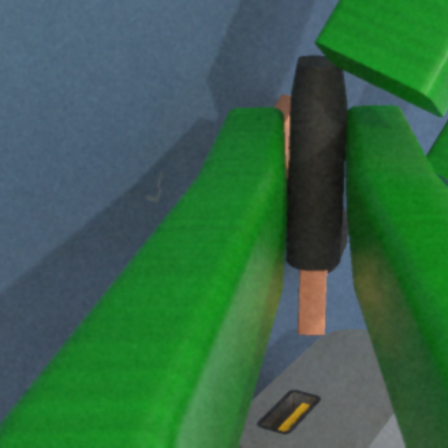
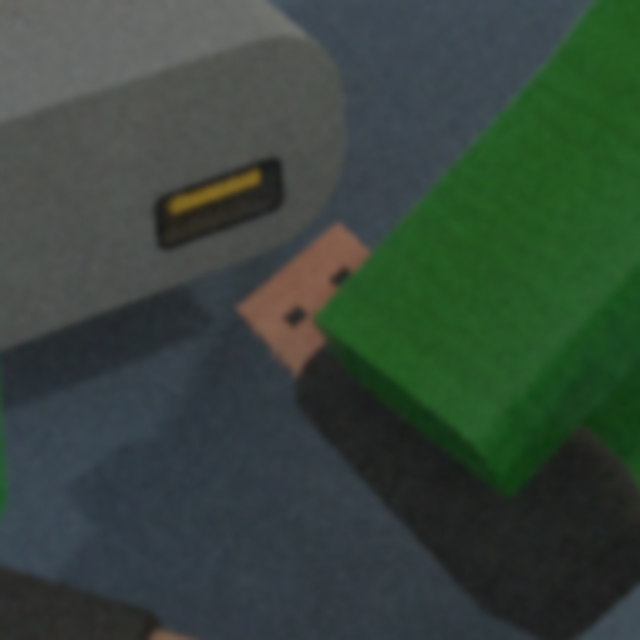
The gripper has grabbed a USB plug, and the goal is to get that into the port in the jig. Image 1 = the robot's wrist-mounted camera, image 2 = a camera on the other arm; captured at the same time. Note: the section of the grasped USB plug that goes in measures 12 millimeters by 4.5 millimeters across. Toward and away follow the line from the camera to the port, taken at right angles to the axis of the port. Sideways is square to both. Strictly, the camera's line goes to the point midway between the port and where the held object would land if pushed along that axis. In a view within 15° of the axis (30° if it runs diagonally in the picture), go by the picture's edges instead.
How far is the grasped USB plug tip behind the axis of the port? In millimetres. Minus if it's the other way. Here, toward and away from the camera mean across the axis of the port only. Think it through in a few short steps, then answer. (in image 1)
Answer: Image 1: tip at (310, 320), port at (289, 411)
Image 2: tip at (295, 278), port at (220, 203)
Let g be the gap along the axis, d the offset away from image 1's camera, and s the offset to the right in image 1
s ≈ 3.2 mm
In image 1 it looks 15.1 mm out along the axis: 0.86 g + 0.51 d - 0.01 s = 15.1
In image 2 it looks 0.1 mm across the axis (right is positive): -0.99 d + 0.12 s = 0.1
Solving: g = 17.4 mm, d = 0.3 mm
Answer: 0.3
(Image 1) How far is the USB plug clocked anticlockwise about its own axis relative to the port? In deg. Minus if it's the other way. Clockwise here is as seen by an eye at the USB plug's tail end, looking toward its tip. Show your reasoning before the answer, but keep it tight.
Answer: Across its tip, its midline runs from (297, 319) to (323, 320)
Matched to the port, that would run from (299, 317) to (322, 322)
So it's rolled about 26° anticlockwise
Answer: 26
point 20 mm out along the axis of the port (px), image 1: (292, 306)
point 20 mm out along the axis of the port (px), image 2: (327, 311)
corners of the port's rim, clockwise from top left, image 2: (160, 202), (275, 162), (277, 204), (164, 245)
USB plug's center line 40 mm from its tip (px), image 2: (560, 543)
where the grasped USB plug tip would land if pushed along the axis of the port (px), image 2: (203, 185)
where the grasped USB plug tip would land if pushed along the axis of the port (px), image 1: (307, 410)
